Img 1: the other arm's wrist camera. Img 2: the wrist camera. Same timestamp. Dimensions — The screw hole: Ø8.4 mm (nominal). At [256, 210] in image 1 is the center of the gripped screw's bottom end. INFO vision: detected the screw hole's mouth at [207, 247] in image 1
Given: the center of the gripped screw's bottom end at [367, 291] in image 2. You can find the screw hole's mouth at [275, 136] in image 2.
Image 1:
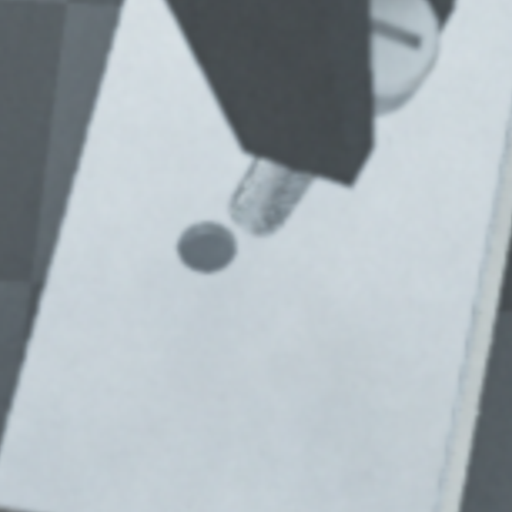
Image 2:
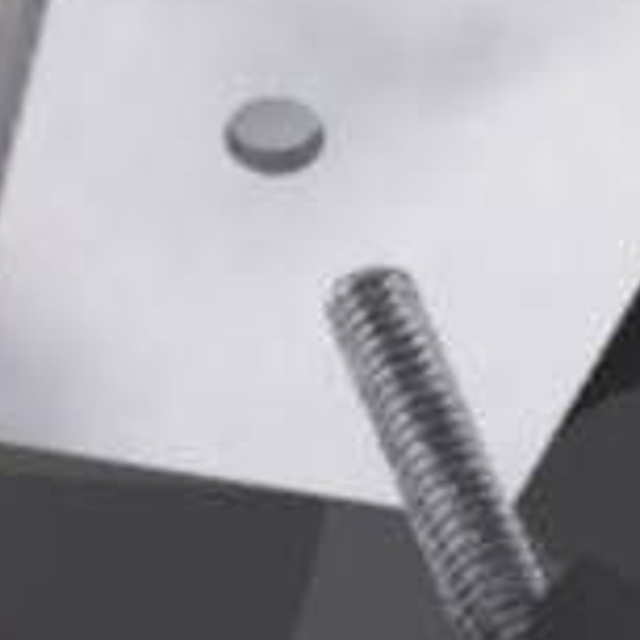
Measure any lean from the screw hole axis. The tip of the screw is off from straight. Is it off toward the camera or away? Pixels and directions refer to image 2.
toward

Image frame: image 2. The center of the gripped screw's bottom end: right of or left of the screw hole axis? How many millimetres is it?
Right, 6.4 mm

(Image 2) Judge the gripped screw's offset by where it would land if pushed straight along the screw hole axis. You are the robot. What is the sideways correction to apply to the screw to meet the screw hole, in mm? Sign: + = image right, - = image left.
-6.4 mm

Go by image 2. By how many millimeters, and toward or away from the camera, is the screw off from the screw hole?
4.4 mm away from the camera.

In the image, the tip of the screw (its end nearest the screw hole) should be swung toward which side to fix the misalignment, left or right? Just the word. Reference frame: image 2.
right
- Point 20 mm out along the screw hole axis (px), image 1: [200, 162]
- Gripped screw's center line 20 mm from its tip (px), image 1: [300, 143]
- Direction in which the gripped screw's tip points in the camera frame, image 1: [-0.32, 0.23, 0.92]
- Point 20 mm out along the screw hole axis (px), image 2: [287, 310]
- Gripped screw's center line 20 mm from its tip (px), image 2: [453, 496]
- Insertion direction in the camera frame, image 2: [-0.15, -0.82, 0.56]
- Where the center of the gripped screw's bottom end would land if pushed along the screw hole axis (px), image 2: [354, 173]
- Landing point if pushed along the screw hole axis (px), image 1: [258, 268]
